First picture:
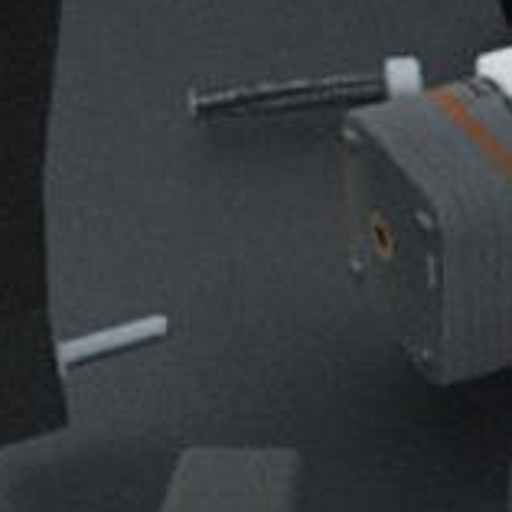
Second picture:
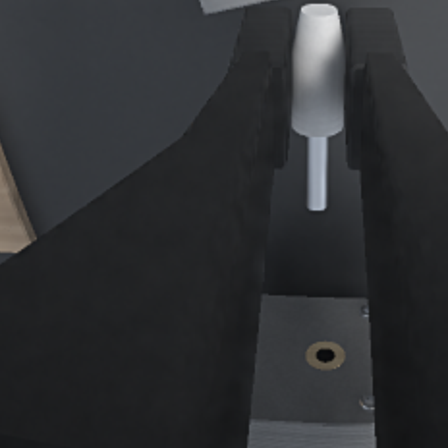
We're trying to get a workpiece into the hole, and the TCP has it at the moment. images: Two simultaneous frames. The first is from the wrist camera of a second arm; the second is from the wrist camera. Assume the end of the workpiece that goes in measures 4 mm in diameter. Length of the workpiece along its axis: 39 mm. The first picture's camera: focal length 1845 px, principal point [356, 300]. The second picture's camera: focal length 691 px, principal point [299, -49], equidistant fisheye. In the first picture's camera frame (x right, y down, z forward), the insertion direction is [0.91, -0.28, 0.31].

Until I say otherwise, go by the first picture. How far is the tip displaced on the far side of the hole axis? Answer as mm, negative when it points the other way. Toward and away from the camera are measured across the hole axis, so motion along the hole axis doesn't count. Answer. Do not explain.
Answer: -0.3
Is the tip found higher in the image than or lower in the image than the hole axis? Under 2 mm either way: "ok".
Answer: lower
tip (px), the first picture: [166, 325]
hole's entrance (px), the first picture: [381, 236]
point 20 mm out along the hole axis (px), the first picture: [270, 269]
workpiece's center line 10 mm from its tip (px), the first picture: [106, 343]
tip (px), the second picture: [316, 206]
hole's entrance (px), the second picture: [325, 355]
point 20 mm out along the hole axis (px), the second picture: [327, 291]
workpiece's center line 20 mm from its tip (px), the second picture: [317, 113]
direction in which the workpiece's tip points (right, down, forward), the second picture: [0.00, 0.96, 0.28]
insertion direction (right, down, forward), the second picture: [0.00, 0.96, 0.28]
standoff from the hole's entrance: 39.3 mm
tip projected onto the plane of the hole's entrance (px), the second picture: [313, 345]
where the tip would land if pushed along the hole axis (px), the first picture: [388, 259]
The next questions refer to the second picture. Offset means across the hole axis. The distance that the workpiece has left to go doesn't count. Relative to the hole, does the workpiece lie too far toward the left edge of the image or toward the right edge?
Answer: It lies too far toward the left edge.
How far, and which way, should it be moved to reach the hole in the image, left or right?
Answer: 2.5 mm right
